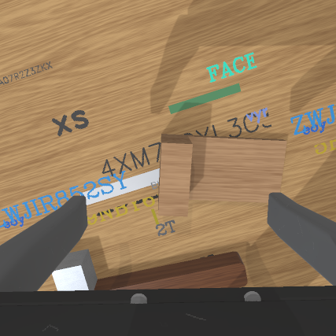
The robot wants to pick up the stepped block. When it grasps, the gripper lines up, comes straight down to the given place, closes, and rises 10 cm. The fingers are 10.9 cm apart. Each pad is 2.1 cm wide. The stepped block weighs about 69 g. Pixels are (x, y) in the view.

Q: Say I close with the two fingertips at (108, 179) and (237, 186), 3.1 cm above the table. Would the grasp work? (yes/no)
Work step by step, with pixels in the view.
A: Way in: clear.
The fingers overlap it by 1.6 cm from their tips.
Width at the pads: 2.3 cm
Once gripped, the pads press on it head-on.
Weight: about 69 g
Center of mass: (199, 171), 2.5 cm horizontally from the middle of where it's gripped
The pads can hold that.
Answer: yes
